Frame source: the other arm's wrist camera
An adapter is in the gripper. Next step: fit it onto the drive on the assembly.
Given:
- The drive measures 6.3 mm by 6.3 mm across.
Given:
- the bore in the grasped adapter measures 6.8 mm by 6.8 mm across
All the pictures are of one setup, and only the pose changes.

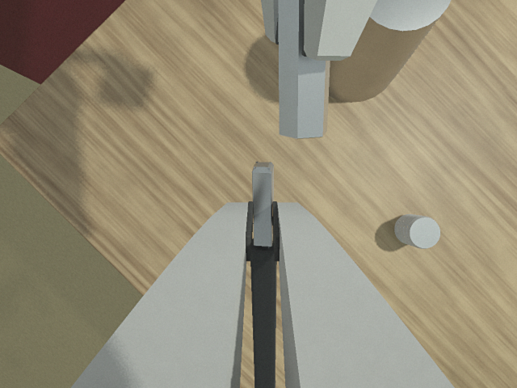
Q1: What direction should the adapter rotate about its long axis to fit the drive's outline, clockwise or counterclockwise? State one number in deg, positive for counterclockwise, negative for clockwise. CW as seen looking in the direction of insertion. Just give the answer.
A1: -18
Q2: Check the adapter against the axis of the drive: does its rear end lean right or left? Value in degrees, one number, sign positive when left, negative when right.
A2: 1
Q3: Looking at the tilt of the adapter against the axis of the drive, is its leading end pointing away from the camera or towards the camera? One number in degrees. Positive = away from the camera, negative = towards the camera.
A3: -7
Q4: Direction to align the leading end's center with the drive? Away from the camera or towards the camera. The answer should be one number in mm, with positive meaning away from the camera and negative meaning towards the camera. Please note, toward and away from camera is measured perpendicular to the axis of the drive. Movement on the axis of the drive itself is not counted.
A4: 3
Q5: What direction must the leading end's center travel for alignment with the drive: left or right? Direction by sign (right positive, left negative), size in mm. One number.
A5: -12
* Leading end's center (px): (303, 133)
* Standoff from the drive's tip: 11 mm

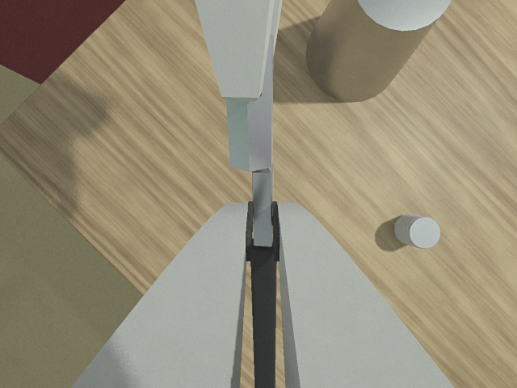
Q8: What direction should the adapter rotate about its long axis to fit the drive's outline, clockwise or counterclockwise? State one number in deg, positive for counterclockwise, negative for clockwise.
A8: 28
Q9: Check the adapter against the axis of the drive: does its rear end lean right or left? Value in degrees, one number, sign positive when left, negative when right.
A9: 0
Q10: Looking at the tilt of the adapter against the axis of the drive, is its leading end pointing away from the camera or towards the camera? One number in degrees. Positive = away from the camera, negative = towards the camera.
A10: 0
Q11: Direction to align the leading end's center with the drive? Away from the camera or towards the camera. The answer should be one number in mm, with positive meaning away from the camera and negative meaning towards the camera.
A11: 2
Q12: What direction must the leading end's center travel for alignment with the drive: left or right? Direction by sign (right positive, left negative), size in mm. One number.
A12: 3
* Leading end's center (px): (251, 162)
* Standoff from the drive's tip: 2 mm

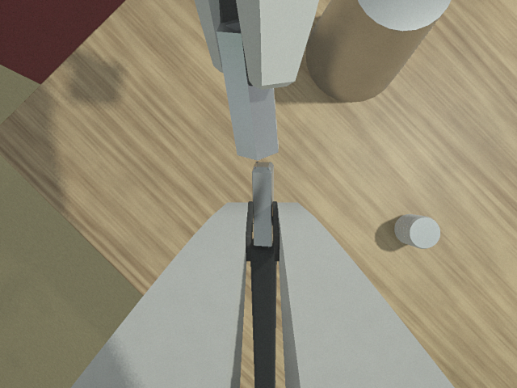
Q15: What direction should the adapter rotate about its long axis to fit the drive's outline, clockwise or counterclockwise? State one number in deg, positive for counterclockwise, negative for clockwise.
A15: -35
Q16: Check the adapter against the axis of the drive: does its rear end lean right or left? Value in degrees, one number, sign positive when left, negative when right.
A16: 5
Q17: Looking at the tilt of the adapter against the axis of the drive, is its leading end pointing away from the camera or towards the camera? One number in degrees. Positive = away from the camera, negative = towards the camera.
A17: 10
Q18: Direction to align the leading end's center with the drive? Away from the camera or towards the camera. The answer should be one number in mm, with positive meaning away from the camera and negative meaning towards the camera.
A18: 0
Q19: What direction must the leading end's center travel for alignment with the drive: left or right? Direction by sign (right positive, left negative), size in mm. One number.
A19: 1
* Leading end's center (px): (258, 148)
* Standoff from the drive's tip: 5 mm

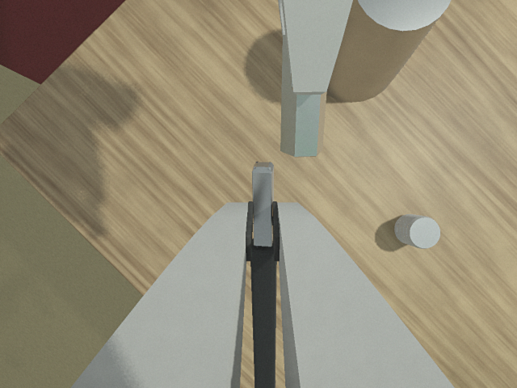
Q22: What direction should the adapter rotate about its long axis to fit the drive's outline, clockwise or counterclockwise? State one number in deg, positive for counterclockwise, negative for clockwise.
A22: -13
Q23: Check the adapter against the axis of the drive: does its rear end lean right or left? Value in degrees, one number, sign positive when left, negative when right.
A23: 0
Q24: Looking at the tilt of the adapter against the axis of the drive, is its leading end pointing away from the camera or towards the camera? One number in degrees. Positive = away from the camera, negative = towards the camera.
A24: -5
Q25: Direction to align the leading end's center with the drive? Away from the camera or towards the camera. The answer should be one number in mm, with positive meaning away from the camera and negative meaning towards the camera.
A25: -9
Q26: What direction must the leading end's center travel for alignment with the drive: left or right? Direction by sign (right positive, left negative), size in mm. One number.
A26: -12
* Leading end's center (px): (301, 151)
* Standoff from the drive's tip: 1 mm

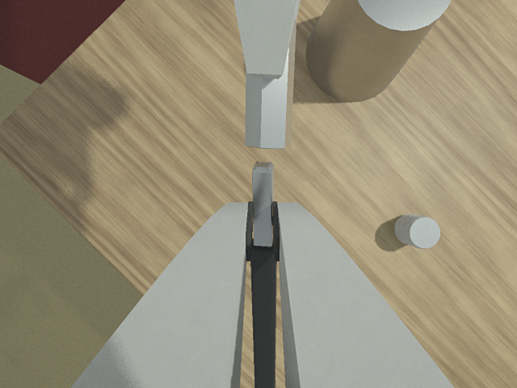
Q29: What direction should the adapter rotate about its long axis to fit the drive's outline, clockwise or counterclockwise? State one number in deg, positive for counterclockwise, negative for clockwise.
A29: -18
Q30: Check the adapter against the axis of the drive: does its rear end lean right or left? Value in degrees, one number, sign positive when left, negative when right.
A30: -2
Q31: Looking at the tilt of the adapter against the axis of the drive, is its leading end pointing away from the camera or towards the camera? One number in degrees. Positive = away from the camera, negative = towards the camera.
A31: -15
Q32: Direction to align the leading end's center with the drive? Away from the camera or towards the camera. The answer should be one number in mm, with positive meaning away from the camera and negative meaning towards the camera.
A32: 0
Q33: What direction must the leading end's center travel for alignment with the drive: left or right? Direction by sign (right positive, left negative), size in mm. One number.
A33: -2
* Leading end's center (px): (268, 146)
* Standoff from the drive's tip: 6 mm

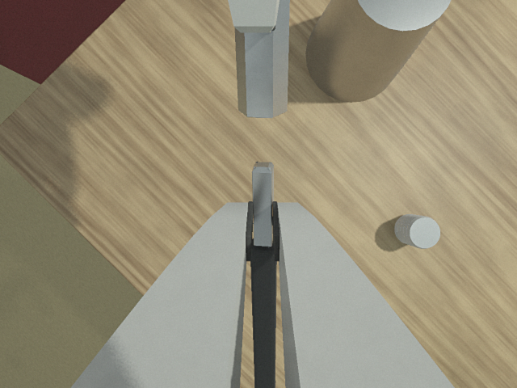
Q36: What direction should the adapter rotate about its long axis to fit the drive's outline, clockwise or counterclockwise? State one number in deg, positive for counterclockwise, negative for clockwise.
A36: 0
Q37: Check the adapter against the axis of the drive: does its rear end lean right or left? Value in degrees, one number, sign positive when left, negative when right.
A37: 0
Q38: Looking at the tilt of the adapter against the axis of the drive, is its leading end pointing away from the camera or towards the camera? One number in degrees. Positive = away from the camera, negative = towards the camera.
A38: 0
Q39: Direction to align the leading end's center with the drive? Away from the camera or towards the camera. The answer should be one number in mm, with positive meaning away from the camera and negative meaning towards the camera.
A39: 0
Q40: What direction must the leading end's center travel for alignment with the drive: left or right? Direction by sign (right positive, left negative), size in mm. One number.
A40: 0
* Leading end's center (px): (262, 111)
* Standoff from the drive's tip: 17 mm

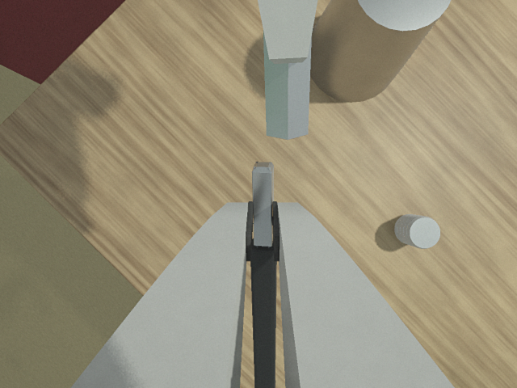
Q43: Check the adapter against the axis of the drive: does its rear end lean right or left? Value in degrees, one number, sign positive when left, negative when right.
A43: 1
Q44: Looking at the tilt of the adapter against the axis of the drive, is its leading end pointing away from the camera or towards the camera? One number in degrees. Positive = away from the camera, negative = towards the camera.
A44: 3
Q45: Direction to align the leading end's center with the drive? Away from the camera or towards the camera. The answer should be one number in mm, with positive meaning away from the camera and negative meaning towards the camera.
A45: -3
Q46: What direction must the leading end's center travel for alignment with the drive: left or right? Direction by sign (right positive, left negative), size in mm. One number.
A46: -7
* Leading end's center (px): (286, 131)
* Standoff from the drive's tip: 10 mm

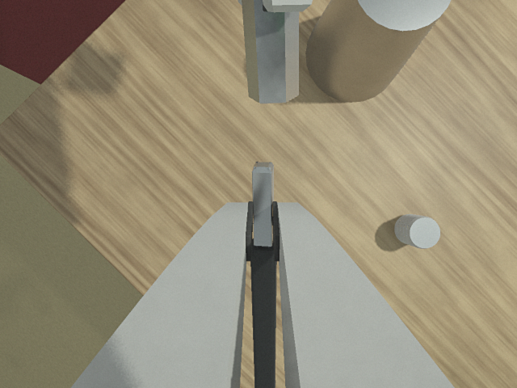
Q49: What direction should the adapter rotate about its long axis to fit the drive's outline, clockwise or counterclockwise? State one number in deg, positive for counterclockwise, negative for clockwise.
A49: -3
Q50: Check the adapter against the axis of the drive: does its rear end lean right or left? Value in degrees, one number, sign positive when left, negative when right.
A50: 2
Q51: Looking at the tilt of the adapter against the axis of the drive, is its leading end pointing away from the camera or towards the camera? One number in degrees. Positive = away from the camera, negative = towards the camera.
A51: 3
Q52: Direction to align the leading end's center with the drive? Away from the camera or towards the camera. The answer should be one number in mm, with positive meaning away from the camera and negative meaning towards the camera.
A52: 0
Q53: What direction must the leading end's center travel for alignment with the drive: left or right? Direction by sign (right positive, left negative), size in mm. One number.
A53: -3
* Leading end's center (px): (273, 96)
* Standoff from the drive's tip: 21 mm
